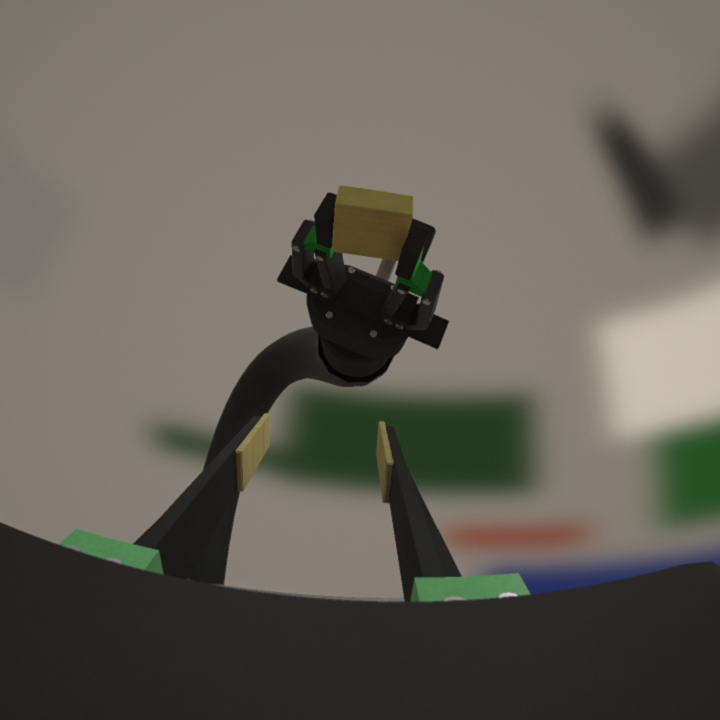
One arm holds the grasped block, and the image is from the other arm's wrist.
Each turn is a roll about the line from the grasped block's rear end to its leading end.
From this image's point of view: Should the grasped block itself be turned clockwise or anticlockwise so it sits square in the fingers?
Clockwise
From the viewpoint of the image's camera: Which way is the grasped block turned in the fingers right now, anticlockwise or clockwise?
Anticlockwise
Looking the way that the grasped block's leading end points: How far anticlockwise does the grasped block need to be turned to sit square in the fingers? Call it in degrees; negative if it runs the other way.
17
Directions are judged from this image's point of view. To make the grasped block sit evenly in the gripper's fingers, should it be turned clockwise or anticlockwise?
Clockwise
